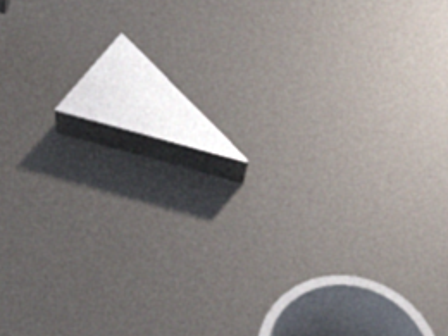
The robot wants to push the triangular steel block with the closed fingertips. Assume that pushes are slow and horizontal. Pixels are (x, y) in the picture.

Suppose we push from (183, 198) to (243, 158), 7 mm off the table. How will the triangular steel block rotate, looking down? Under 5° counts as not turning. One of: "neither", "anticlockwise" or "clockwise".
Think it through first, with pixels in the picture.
In the picture, it goes mostly right.
The center of mass is at (139, 111).
The push's line passes below the center of mass.
Pushing right, below the center of mass, turns it counterclockwise.
Answer: anticlockwise
